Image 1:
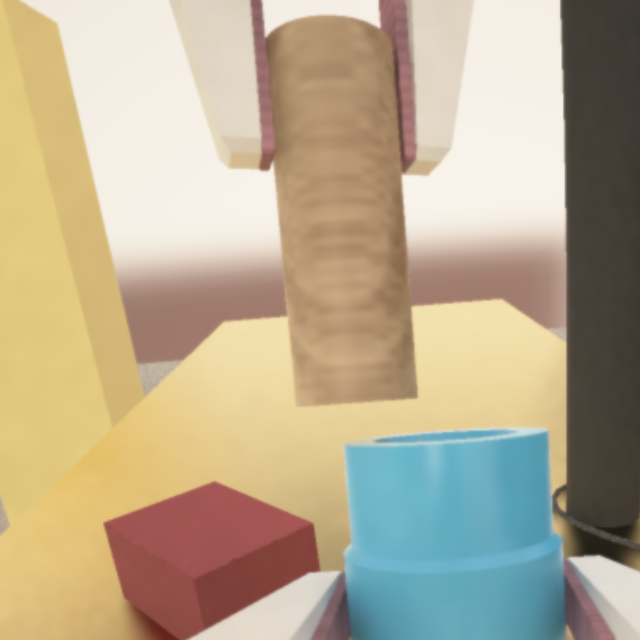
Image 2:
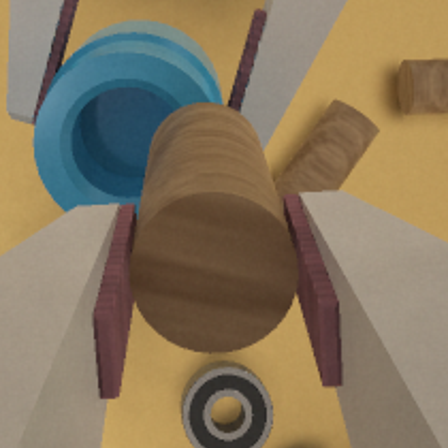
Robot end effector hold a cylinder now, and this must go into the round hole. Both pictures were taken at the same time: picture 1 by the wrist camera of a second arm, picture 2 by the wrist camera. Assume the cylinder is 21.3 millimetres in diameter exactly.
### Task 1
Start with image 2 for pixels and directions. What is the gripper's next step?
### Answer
Move the cylinder 15.3 mm to the left and 0.6 mm toward the top of the picture. Then push it straight in.
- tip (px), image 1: (357, 402)
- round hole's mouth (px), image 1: (445, 435)
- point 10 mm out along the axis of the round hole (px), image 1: (441, 380)
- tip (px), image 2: (205, 157)
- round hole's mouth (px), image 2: (127, 145)
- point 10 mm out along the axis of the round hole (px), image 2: (123, 158)
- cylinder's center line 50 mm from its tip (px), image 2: (212, 250)
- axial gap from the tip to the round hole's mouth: 7.1 mm
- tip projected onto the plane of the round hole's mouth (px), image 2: (205, 148)
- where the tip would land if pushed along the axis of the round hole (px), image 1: (360, 442)
